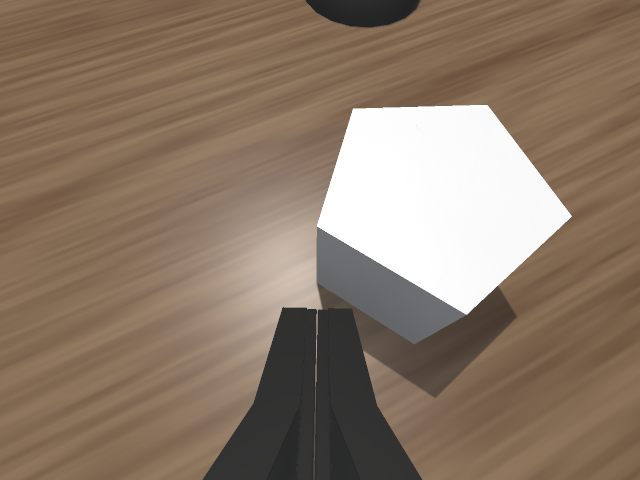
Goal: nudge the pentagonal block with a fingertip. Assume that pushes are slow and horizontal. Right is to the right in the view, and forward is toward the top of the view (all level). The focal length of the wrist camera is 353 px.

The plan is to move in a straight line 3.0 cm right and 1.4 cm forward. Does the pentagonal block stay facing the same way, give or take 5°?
No

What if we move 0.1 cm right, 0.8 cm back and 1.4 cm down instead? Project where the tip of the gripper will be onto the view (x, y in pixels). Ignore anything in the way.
(321, 388)
